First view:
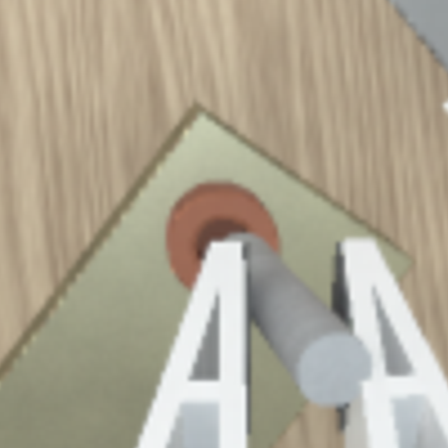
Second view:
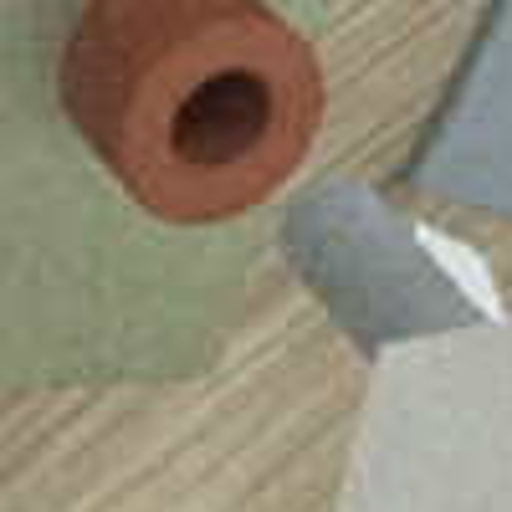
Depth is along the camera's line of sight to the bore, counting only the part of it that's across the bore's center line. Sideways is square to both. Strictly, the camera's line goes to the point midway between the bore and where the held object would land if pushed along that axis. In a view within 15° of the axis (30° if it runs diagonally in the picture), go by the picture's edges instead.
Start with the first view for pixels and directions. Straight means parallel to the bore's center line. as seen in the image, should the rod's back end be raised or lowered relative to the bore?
it should be raised.
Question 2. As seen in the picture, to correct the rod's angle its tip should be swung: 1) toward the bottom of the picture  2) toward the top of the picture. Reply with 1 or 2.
1
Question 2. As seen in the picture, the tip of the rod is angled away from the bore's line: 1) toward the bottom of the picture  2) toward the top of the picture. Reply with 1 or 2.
2
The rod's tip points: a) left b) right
a
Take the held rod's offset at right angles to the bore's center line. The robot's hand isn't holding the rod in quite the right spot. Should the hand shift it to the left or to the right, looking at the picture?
It should shift it to the left.
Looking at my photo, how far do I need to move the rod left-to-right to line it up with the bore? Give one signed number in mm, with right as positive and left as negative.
-1.8 mm
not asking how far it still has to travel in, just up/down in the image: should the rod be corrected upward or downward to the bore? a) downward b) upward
a
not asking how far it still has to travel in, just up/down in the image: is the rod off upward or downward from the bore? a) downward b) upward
b
